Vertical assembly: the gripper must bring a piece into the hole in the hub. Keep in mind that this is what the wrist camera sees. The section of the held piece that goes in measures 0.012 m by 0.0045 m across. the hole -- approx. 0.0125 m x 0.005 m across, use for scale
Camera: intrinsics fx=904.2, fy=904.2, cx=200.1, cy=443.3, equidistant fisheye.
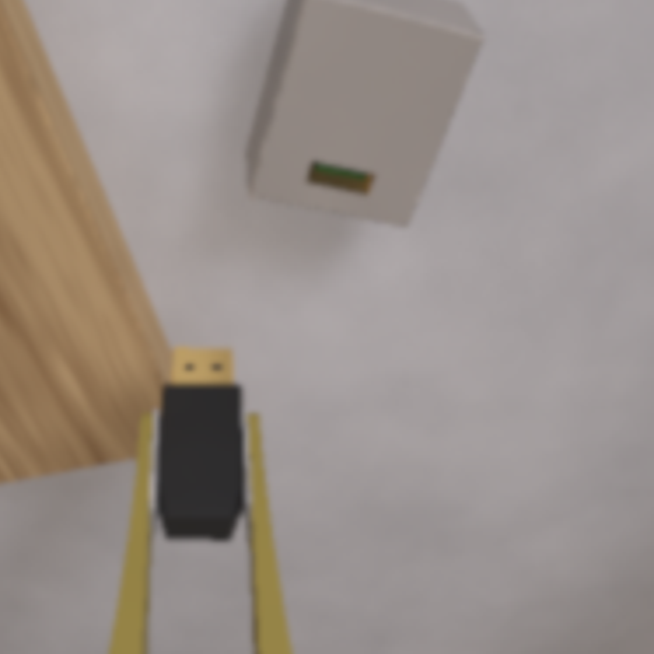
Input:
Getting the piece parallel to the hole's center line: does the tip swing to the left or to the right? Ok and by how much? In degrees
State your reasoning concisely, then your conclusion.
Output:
Tip at [203, 354]
30 mm back along its center line: [200, 472]
If it were straight, that would be at [202, 467]
The difference has a component of 3.1 px to the left
At about 5.54 px/mm, that's 3.1 / 5.54 = 0.6 mm
Its tail end leans asin(0.6 / 30) = 1° that way, so its tip points to the right
Answer: left, 1°
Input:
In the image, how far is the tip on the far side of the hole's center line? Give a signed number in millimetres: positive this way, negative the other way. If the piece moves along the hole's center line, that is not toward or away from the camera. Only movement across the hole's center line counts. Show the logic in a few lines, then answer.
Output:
Tip at [203, 354], hole at [340, 178]
Gap along the axis ≈ 8.8 mm
Pushed straight in, it lands at [203, 325]
Its miss has a component of 136.6 px further from the camera
Scale that way ≈ 4.09 px/mm
Offset = 136.6 / 4.09 = 33.4 mm
Answer: 33.4
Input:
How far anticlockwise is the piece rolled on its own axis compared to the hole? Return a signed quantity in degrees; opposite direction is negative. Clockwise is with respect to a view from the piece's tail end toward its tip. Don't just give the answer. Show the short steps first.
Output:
Across its tip, its midline runs from [173, 353] to [233, 354]
Matched to the hole, that would run from [174, 349] to [232, 358]
So it's rolled about 11° anticlockwise
Answer: 11
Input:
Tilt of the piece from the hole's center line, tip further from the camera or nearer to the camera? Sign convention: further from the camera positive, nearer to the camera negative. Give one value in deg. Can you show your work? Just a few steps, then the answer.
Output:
If it were straight, the piece would be seen about 42° from end-on
It's seen about 45° from end-on
Its tail end leans 45 - 42 = 3° further from the camera, so its tip points nearer to the camera
Answer: -3
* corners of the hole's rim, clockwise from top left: [311, 160], [376, 174], [368, 196], [304, 182]
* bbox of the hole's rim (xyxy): [304, 160, 376, 196]
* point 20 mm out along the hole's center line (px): [354, 240]
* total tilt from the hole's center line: 3°
